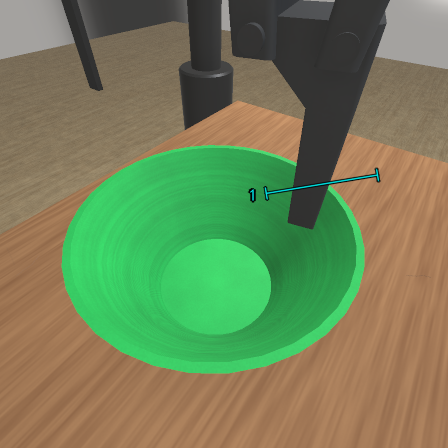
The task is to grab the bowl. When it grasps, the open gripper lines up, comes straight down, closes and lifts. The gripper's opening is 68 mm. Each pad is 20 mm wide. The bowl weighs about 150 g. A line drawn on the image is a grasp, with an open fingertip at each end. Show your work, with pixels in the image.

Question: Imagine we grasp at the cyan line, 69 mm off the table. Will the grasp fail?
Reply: Open fingertips: [266, 193] and [377, 175]
Way in: clear.
Between the pads: nothing. They close 7 mm short of it.
Answer: Yes.
